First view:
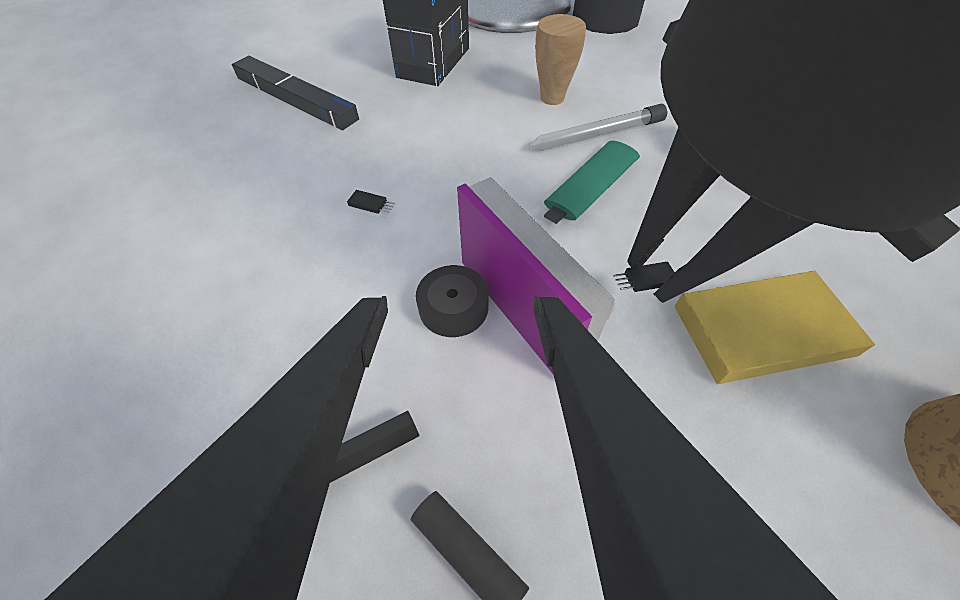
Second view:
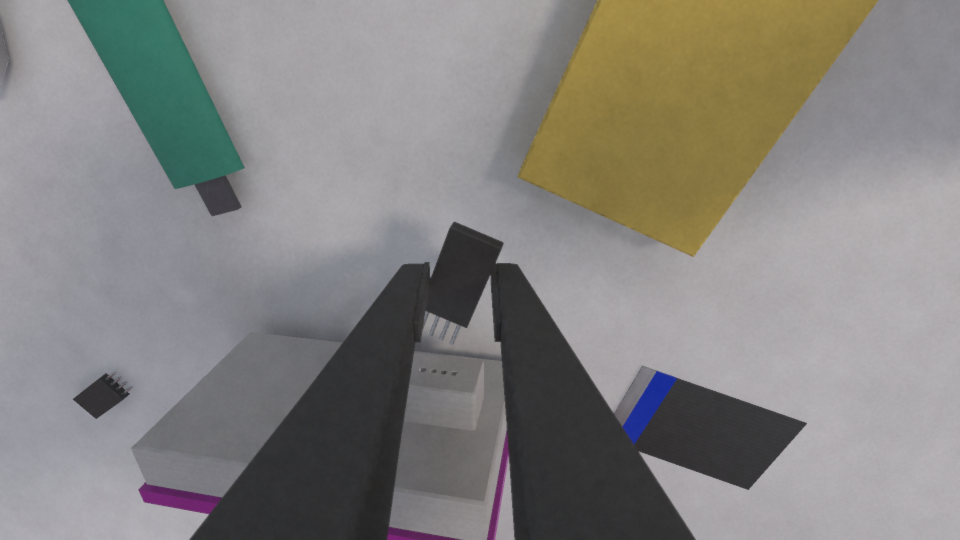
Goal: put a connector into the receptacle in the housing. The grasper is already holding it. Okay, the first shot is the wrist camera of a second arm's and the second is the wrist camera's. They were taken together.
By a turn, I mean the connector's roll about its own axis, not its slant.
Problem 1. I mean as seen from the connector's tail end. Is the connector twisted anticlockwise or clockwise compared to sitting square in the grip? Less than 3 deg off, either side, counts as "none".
Clockwise
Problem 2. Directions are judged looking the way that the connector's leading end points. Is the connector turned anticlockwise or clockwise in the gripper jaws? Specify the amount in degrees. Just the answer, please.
12 deg clockwise
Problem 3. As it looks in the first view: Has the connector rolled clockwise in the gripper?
No
